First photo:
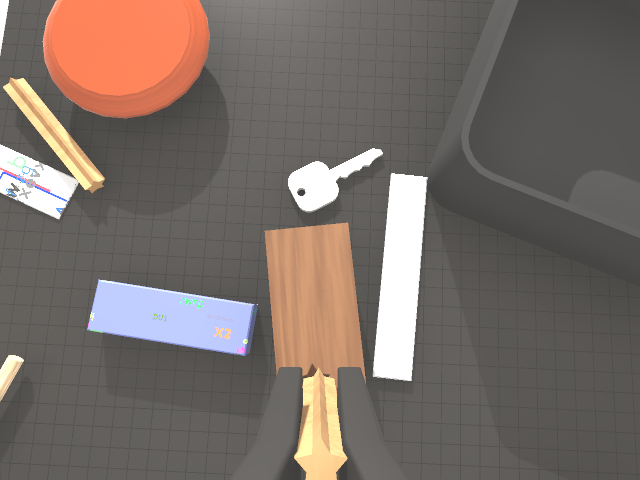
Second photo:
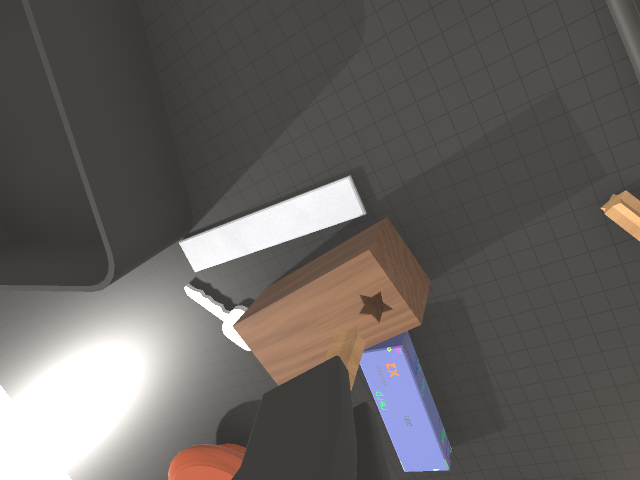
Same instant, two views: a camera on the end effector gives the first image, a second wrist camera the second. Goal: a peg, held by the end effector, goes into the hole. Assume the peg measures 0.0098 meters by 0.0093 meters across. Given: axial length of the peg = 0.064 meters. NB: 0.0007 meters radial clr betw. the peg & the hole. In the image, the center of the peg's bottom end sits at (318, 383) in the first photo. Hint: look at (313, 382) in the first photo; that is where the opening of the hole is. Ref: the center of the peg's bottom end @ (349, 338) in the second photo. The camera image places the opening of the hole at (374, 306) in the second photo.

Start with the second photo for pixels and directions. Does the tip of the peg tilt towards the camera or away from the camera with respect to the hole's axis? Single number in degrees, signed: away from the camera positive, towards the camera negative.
3

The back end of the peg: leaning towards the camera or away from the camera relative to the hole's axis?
towards

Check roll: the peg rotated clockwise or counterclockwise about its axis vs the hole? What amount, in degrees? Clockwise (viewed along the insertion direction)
clockwise, 6°
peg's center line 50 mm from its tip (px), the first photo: (320, 439)
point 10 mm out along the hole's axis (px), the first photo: (313, 387)
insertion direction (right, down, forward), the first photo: [0.00, 0.15, 0.99]
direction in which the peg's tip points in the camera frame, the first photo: [-0.01, 0.07, 1.00]
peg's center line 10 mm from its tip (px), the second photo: (343, 356)
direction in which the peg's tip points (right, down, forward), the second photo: [0.25, -0.34, 0.91]
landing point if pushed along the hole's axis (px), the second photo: (364, 304)
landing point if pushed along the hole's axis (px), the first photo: (319, 374)

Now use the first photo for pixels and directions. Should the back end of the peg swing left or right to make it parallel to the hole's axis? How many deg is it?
left, 1°
